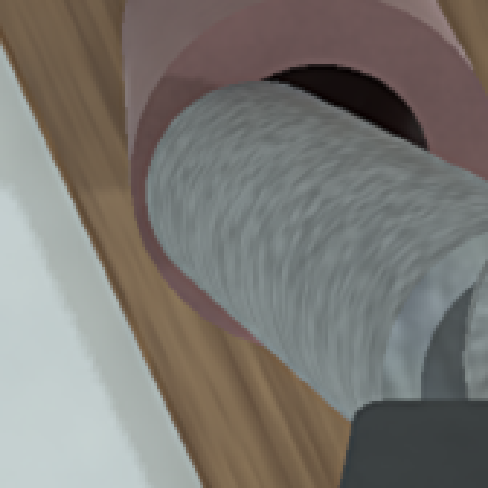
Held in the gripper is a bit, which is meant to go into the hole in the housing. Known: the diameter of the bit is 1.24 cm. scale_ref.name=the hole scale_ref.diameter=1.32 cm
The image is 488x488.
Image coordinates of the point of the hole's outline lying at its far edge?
(343, 278)

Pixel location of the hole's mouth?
(318, 173)

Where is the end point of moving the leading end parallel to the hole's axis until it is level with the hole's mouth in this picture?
(248, 176)

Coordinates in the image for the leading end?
(250, 186)

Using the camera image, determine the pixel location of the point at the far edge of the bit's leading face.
(272, 267)

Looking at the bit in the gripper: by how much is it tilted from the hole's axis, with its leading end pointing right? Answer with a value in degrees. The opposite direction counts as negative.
-10

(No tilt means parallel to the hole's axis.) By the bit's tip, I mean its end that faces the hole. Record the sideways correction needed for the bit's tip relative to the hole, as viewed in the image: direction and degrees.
Right, 10°

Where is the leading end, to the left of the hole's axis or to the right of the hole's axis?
left

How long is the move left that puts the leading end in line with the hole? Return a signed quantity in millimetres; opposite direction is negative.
-4.0

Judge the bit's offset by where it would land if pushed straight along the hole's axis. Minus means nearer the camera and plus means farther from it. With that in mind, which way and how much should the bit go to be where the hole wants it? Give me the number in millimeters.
+0.8 mm

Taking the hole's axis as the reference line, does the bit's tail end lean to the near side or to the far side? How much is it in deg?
near side, 5°

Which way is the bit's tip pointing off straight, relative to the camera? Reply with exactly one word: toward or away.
away

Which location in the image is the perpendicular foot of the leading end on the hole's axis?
(321, 182)

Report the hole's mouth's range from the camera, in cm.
18.6 cm

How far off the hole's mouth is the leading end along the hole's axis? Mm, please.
2.1 mm
